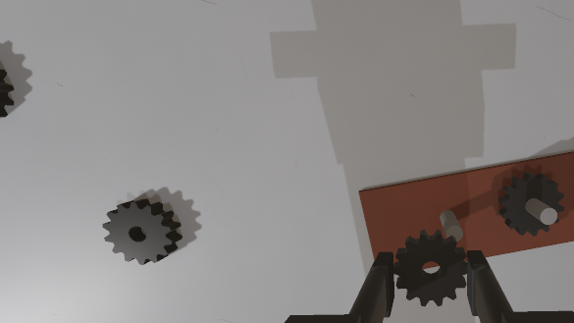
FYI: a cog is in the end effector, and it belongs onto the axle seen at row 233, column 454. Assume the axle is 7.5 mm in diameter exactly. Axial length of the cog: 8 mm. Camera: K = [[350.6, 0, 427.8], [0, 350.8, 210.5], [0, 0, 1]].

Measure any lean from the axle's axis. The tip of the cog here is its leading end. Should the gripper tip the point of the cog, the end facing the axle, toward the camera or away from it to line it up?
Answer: Toward the camera
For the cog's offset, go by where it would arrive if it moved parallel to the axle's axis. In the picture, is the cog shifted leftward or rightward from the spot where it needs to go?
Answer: It's shifted leftward.
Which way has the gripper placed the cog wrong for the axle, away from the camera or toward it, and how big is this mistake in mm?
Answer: Away from the camera, 8.7 mm.
